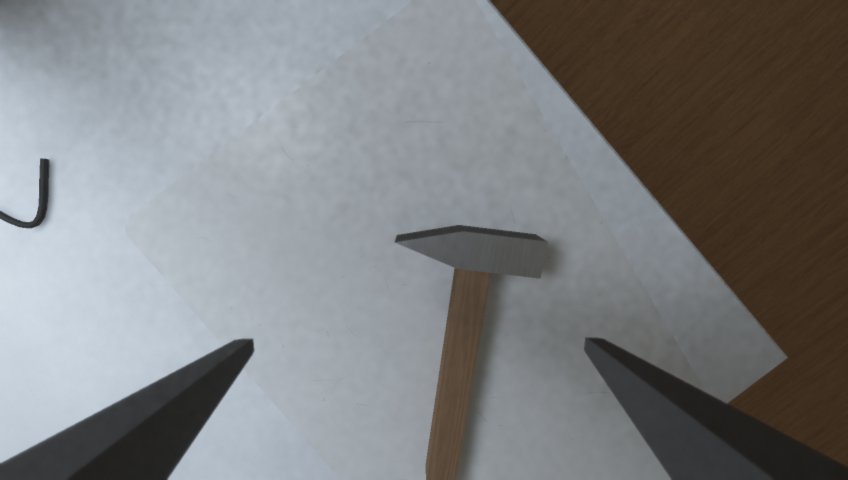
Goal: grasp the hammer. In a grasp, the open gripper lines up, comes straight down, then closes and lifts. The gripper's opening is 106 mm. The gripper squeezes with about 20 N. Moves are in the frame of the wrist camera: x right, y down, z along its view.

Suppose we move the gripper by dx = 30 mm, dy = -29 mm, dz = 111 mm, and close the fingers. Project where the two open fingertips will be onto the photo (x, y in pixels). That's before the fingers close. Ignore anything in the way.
(385, 247) and (555, 246)

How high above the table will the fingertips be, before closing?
8 mm

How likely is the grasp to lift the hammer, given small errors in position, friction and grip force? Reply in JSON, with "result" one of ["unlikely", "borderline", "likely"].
{"result": "likely"}
